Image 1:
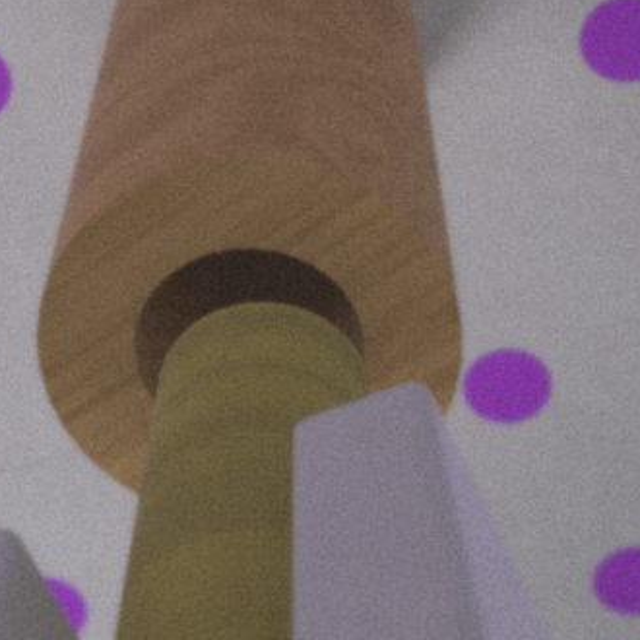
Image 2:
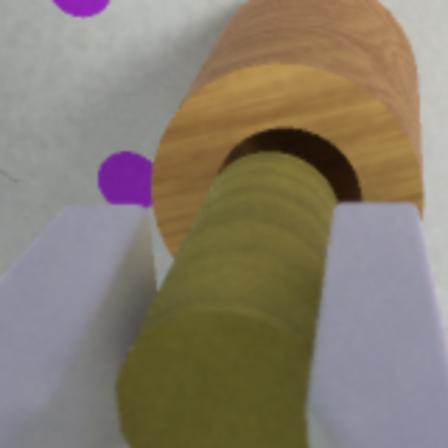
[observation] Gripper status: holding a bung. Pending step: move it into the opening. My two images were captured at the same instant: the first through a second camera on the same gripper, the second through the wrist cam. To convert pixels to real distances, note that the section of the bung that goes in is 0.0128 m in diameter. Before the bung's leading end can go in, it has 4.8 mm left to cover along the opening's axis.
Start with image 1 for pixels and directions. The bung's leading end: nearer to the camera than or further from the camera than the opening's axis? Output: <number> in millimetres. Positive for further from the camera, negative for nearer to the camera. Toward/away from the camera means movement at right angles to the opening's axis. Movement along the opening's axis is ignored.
0
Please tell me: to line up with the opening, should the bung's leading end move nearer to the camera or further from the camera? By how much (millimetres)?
0 mm
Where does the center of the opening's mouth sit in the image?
(249, 348)
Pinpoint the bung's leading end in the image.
(263, 393)
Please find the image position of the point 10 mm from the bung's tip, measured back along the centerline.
(259, 512)
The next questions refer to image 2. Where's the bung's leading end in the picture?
(272, 216)
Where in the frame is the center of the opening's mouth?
(288, 199)
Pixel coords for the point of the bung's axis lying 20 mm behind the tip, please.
(249, 307)
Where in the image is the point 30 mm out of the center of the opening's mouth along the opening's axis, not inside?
(255, 337)
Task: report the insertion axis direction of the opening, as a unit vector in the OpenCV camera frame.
[-0.05, -0.46, 0.89]
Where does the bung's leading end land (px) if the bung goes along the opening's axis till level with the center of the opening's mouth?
(277, 199)
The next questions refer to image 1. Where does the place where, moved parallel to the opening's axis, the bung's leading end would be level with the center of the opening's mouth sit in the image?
(265, 343)
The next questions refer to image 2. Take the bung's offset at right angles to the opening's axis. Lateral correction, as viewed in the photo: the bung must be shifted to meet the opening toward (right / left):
Right
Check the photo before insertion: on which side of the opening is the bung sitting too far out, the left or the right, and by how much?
The left, 1 mm
